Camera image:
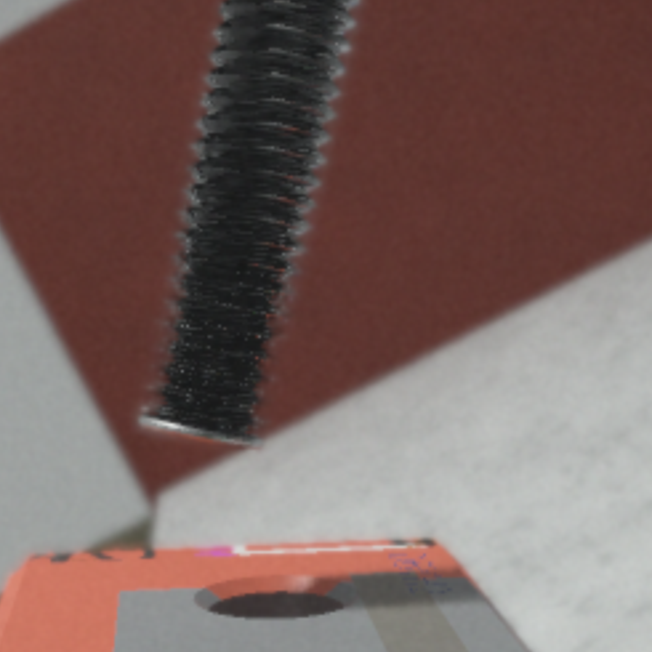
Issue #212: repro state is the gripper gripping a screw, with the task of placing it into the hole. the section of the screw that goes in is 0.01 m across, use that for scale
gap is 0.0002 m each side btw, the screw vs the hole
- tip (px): (200, 437)
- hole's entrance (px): (276, 596)
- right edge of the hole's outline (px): (345, 594)
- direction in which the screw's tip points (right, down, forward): [-0.20, 0.97, 0.15]
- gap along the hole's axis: 12.2 mm
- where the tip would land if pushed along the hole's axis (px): (206, 597)
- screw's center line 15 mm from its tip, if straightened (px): (193, 229)

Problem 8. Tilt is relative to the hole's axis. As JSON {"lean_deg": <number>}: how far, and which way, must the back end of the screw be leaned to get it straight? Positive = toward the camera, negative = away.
{"lean_deg": 6.8}

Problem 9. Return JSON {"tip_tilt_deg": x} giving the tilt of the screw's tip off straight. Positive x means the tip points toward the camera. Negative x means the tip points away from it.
{"tip_tilt_deg": 6.8}

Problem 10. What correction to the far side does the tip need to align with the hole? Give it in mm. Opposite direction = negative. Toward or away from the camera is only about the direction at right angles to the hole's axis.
-0.2

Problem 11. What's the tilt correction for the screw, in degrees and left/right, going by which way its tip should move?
13.4° right

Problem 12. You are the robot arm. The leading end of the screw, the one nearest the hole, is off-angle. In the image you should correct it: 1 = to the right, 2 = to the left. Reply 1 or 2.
1

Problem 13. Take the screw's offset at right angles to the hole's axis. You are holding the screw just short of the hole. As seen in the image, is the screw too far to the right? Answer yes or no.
No
